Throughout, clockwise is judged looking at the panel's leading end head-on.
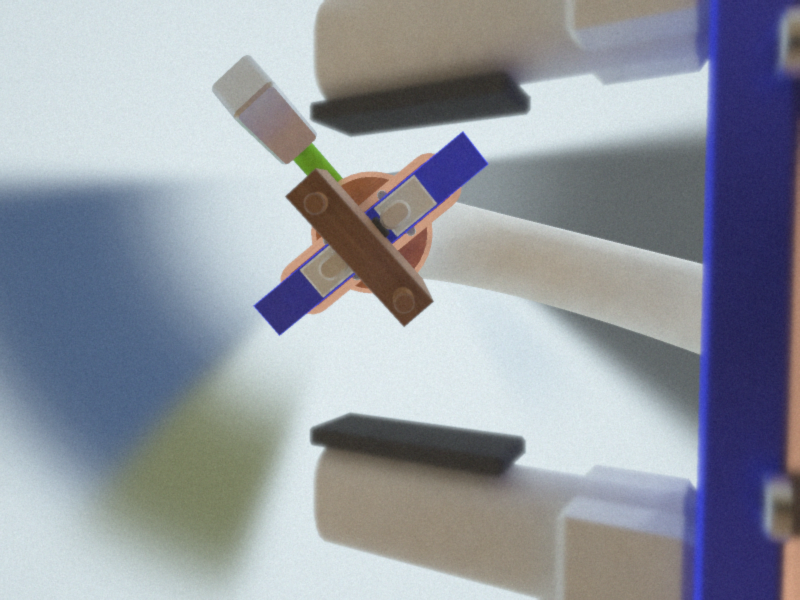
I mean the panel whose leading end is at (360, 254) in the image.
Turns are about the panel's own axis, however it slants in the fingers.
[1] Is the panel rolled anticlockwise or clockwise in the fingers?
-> anticlockwise

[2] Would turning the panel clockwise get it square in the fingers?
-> yes
